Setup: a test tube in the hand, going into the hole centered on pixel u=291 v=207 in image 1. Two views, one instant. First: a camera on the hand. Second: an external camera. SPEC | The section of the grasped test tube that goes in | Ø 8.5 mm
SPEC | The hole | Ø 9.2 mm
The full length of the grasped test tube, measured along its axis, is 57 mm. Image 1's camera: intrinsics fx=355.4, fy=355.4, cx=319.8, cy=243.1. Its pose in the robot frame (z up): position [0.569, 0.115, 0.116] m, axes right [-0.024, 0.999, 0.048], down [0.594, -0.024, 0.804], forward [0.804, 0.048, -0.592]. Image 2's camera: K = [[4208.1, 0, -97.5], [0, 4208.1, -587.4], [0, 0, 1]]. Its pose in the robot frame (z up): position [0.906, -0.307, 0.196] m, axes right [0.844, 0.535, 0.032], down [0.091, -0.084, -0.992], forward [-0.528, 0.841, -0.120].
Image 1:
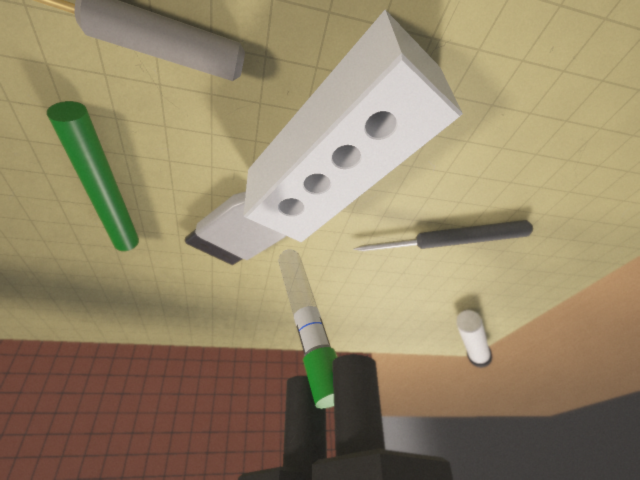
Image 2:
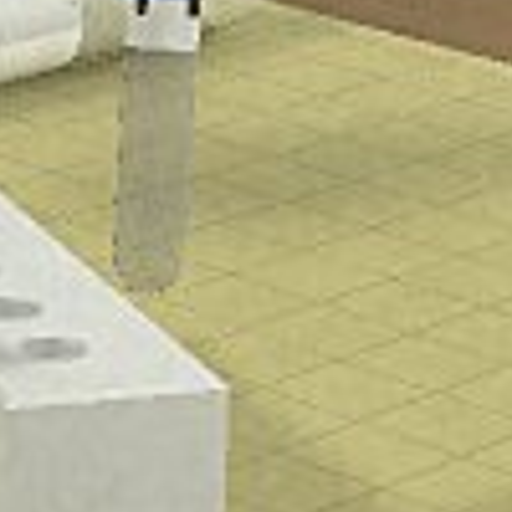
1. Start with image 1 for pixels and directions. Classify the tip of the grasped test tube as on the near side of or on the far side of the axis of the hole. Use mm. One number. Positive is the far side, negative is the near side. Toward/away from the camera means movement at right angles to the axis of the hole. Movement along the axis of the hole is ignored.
14.3
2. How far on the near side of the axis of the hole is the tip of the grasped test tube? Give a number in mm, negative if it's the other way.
-14.3
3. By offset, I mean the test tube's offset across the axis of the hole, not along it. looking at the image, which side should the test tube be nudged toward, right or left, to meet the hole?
right
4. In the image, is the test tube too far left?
Yes
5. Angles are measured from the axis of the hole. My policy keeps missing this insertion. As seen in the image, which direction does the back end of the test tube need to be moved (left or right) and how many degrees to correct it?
Left, 13 degrees
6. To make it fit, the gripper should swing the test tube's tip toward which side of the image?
Right
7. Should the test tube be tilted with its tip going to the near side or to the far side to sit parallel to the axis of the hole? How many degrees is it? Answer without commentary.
Near side, 7°
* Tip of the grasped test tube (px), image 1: [287, 252]
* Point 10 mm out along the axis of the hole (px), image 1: [291, 228]
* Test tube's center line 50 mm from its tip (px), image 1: [325, 376]
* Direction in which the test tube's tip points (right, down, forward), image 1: [-0.28, -0.71, 0.64]
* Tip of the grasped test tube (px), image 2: [146, 292]
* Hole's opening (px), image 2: [46, 347]
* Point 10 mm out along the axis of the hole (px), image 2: [50, 265]
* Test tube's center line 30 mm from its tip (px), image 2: [162, 31]
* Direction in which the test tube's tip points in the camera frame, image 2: [-0.07, 0.99, -0.14]
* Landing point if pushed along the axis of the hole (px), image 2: [142, 377]
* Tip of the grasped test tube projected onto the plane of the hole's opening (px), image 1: [287, 231]
